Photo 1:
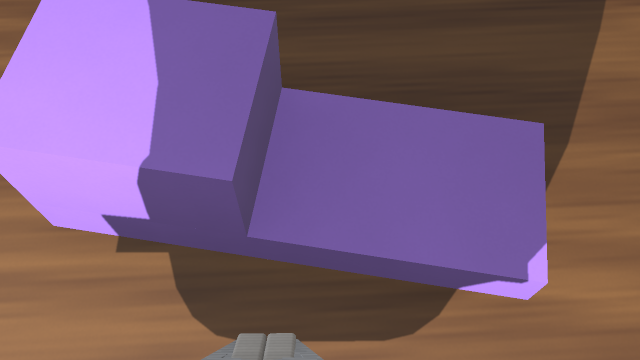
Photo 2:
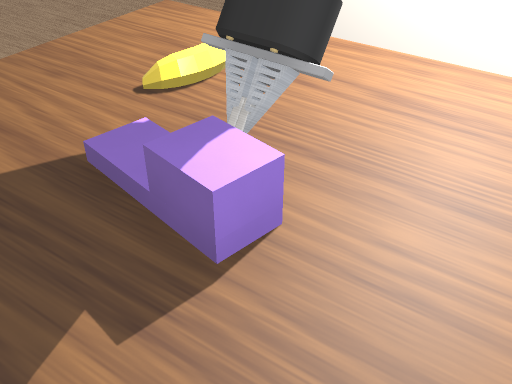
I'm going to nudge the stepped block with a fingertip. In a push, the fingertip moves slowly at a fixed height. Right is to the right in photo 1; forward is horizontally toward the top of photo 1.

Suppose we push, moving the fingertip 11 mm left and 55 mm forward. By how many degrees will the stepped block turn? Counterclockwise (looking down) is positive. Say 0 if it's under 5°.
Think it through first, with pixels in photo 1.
The push goes from (267, 350) to (233, 141).
In photo 1, it goes mostly up.
The center of mass is at (232, 146). Projected to the push's height, it's at (231, 141).
The push's line passes through the center of mass.
Pushing up, through the center of mass, slides it with almost no turn.
Answer: 0

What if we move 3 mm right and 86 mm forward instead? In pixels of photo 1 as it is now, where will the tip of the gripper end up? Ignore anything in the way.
(290, 50)

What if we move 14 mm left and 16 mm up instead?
(192, 333)
